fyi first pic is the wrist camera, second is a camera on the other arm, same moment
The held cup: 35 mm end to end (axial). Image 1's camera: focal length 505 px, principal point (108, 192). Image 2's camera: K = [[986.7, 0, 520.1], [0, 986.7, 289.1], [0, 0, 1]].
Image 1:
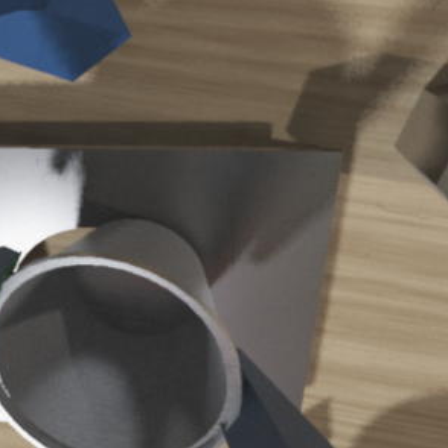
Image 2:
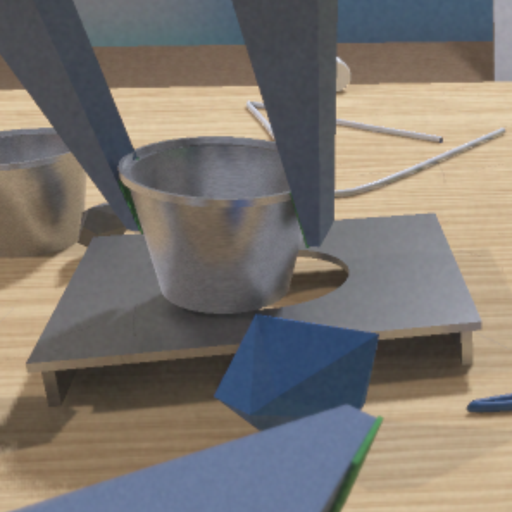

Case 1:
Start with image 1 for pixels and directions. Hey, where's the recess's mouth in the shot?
(95, 303)
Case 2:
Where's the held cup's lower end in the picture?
(136, 280)
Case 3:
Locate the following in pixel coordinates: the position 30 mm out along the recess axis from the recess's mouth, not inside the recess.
(72, 390)
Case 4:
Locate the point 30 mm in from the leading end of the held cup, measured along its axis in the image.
(107, 360)
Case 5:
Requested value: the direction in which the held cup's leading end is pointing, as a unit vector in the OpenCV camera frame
[0.24, -0.37, 0.90]
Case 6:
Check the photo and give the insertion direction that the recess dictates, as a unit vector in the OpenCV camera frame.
[0.14, -0.42, 0.90]
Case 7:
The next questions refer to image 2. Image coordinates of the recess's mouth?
(269, 277)
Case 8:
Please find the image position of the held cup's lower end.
(226, 285)
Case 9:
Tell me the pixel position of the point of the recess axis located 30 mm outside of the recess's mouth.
(257, 176)
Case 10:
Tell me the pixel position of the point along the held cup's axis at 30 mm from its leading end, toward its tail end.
(224, 183)
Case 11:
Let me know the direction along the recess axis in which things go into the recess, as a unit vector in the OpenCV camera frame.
[0.00, 0.92, 0.39]
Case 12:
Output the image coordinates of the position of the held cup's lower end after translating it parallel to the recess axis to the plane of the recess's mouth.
(227, 292)
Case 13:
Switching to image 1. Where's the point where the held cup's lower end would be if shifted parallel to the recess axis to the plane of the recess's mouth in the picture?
(137, 276)
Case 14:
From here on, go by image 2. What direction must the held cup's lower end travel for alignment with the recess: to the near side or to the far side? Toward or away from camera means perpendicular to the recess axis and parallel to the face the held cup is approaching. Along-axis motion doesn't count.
Far side
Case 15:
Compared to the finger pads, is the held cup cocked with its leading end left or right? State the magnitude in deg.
Left, 6.6°
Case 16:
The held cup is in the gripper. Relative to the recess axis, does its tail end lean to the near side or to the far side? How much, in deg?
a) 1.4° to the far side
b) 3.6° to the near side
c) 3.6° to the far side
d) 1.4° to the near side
b
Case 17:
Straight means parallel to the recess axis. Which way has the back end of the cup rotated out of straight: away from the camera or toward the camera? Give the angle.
Toward the camera, 3.6°
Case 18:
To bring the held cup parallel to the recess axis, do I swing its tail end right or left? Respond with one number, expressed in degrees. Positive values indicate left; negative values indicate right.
5.5
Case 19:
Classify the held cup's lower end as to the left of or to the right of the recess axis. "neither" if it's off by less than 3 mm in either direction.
Left
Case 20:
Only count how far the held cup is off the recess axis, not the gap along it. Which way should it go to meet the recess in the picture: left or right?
Right
